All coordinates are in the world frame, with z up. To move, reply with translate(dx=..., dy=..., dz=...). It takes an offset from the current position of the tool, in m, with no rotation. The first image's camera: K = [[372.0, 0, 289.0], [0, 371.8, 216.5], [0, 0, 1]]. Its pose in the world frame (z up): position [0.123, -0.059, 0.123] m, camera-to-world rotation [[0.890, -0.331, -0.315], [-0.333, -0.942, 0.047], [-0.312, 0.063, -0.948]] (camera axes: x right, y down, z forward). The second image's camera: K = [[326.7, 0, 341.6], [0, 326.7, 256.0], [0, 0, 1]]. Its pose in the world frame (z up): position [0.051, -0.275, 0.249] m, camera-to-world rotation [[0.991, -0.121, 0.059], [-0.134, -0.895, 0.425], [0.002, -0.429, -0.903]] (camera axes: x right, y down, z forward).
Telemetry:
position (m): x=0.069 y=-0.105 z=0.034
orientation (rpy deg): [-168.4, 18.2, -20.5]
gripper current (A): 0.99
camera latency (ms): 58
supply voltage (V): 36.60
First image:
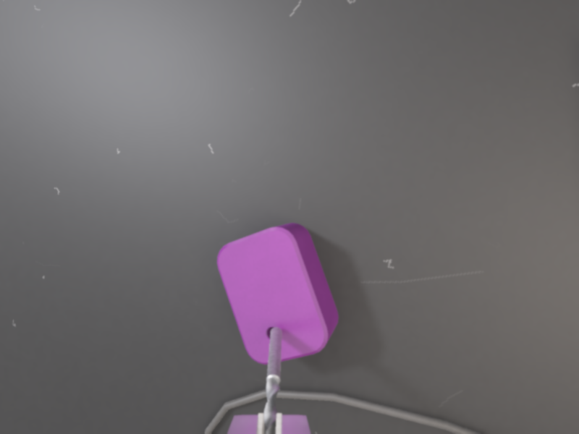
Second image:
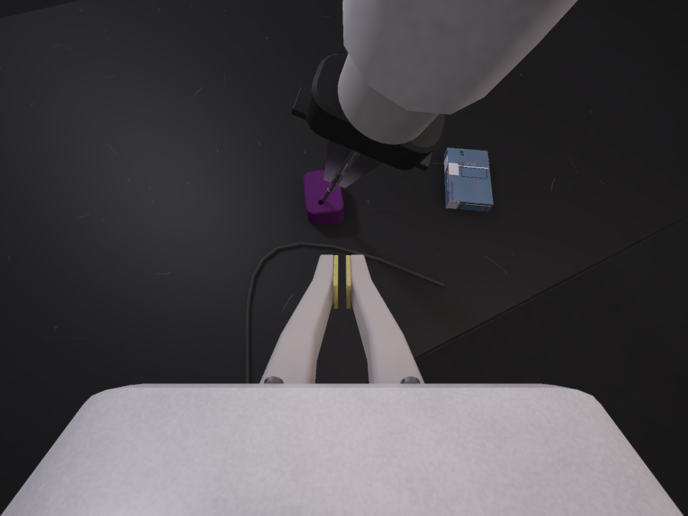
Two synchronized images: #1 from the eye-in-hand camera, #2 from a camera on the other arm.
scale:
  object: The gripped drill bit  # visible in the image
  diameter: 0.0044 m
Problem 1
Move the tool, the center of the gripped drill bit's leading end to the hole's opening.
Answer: translate(dx=-0.003, dy=-0.001, dz=-0.002)

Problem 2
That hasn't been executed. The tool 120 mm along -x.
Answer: translate(dx=-0.120, dy=0.000, dz=0.000)
